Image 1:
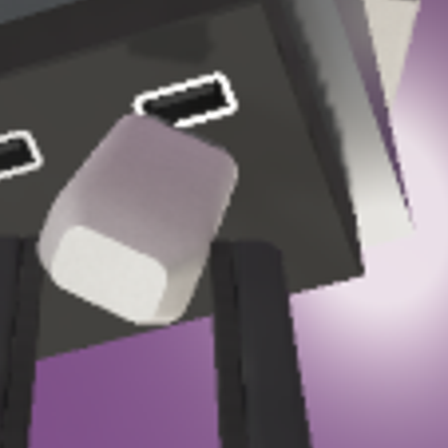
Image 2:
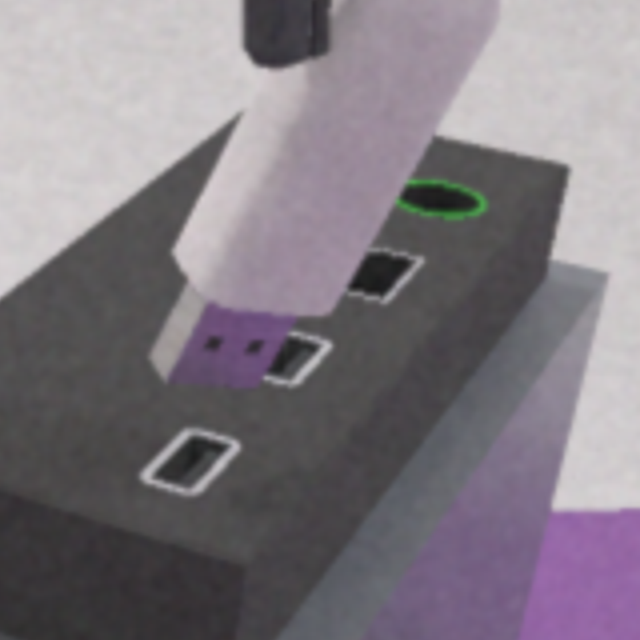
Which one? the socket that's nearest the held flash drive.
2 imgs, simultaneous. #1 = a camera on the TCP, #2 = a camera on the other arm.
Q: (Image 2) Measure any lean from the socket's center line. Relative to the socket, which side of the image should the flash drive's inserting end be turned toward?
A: Right
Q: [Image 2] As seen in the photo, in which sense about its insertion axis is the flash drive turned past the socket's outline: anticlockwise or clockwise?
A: clockwise
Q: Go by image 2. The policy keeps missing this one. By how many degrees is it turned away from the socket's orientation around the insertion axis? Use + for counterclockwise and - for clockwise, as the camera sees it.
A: -40°
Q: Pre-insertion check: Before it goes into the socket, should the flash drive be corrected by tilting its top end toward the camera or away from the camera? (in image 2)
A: Its top end should be tilted 5° away from the camera.
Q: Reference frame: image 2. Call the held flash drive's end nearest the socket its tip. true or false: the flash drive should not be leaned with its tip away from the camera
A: true
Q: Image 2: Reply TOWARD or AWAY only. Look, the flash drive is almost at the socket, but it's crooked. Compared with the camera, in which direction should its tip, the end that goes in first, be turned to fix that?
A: TOWARD
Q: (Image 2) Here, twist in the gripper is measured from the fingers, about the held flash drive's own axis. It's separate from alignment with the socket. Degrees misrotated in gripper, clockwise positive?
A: +21°
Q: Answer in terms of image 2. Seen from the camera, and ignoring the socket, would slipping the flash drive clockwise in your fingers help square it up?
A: No
